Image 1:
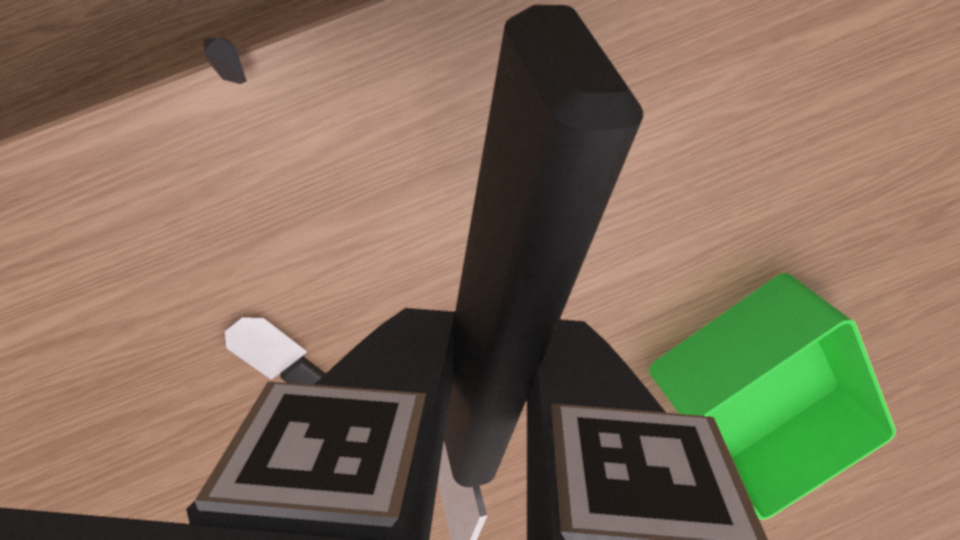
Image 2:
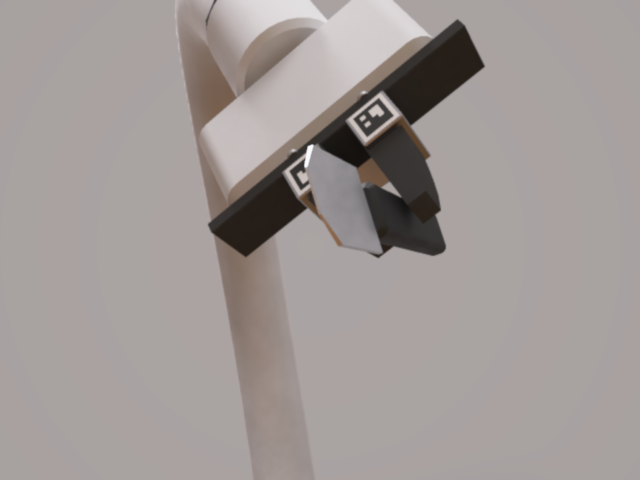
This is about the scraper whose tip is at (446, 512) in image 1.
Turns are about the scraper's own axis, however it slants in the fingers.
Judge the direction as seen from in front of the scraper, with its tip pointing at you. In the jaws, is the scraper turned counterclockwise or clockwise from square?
Clockwise

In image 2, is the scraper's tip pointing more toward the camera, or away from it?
Toward
